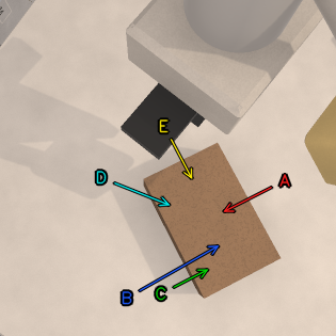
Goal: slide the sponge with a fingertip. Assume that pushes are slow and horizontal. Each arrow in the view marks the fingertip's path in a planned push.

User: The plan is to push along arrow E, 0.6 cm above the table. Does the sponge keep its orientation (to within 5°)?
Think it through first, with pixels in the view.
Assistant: The push goes from (171, 139) to (191, 177).
In the view, it goes mostly down.
The center of mass is at (208, 219).
The push's line passes through the center of mass.
Pushing down, through the center of mass, slides it with almost no turn.
Answer: Yes
